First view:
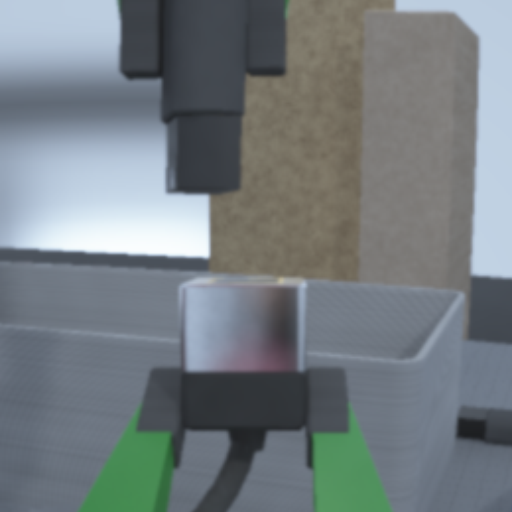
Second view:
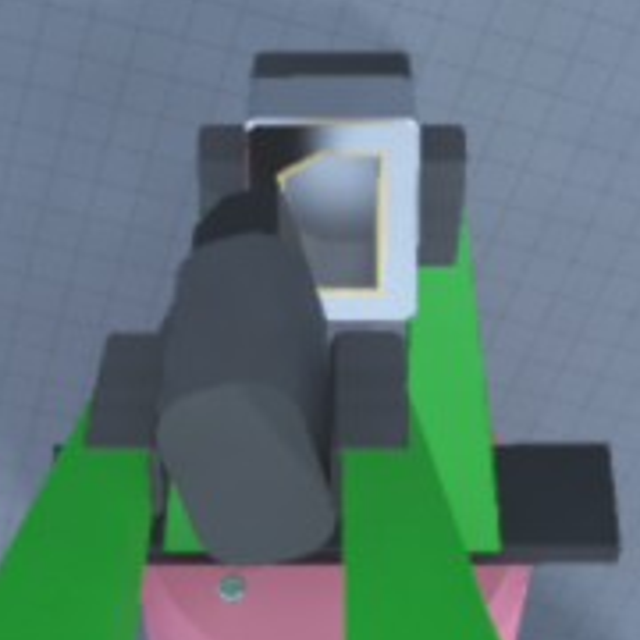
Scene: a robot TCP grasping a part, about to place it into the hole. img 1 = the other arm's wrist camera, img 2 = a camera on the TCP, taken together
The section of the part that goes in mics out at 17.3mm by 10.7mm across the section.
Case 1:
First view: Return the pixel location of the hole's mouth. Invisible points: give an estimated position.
(246, 280)
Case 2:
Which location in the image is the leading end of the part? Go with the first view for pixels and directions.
(200, 192)
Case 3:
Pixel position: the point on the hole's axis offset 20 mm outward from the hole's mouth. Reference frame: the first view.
(246, 165)
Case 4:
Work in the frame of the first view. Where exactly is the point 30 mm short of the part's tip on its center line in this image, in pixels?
(203, 28)
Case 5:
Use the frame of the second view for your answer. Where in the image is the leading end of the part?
(257, 260)
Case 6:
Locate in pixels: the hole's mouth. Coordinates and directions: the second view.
(332, 224)
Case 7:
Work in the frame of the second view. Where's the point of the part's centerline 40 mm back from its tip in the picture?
(247, 467)
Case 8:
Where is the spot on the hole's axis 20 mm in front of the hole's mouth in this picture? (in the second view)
(332, 306)
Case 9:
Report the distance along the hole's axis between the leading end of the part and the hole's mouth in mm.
15.7 mm
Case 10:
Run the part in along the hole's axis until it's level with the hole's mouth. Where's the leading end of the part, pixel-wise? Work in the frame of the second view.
(262, 199)
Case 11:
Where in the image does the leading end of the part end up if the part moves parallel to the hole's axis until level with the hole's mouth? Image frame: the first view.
(200, 280)
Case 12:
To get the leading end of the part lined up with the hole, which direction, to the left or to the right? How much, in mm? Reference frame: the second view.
Right, 8.5 mm
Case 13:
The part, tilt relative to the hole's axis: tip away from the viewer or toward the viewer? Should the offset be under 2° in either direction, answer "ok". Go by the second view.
ok
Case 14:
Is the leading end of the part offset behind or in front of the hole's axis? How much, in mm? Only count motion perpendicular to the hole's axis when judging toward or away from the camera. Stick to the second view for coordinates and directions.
In front, 3.0 mm
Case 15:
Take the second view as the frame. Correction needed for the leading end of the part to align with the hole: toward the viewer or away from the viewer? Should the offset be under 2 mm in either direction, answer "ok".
Away
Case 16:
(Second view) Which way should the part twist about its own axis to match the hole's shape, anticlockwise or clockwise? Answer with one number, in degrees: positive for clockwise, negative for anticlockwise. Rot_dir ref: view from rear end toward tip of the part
17
